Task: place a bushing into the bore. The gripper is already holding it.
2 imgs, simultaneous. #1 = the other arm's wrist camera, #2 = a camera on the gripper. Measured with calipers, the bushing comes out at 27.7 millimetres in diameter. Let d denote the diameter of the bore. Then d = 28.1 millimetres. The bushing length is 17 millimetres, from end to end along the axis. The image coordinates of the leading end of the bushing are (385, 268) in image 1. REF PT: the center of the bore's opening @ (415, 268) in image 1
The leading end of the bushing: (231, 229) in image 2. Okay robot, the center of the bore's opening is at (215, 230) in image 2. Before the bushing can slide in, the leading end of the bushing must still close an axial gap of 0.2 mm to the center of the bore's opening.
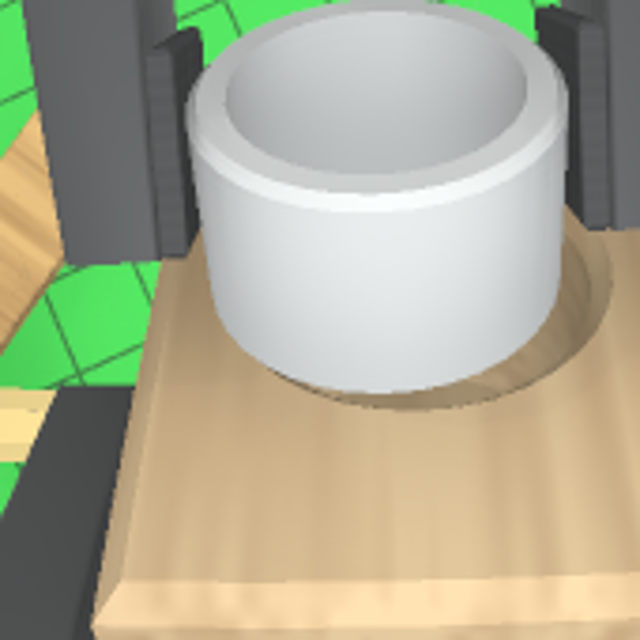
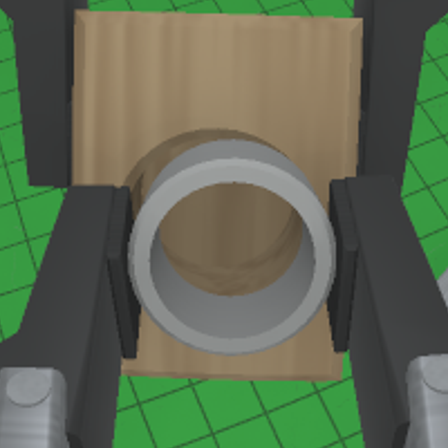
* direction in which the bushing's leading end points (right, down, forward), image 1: [0.02, 0.79, 0.61]
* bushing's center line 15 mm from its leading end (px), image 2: (232, 258)
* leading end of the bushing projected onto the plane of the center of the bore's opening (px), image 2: (231, 228)
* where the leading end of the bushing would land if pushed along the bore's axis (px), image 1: (385, 271)
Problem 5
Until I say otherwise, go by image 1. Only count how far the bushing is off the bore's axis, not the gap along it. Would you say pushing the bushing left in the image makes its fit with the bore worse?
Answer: Yes
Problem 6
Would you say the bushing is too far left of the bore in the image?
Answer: Yes
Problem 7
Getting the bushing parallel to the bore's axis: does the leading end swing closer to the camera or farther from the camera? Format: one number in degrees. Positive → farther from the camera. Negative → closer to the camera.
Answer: 0
